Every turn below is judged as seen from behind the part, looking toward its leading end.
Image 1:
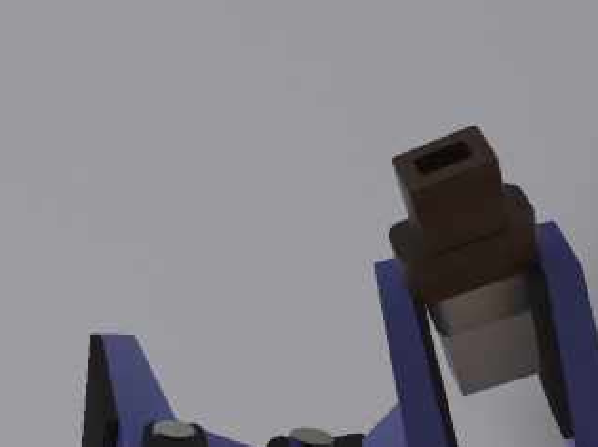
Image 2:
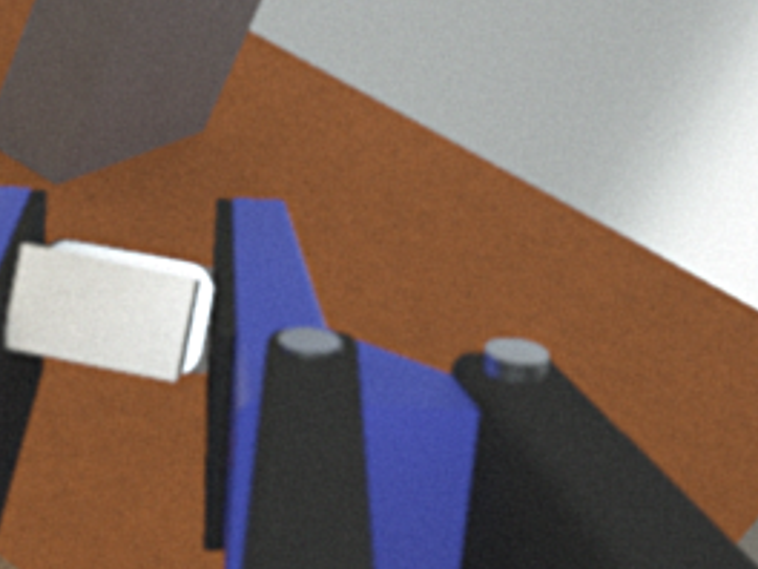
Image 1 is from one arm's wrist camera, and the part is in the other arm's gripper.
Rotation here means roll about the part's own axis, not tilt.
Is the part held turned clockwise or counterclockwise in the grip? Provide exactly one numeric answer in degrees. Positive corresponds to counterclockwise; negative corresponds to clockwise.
-8
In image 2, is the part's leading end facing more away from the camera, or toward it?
away
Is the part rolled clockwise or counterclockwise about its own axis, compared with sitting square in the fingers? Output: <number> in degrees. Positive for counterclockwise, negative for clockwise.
-8
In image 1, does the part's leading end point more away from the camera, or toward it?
toward
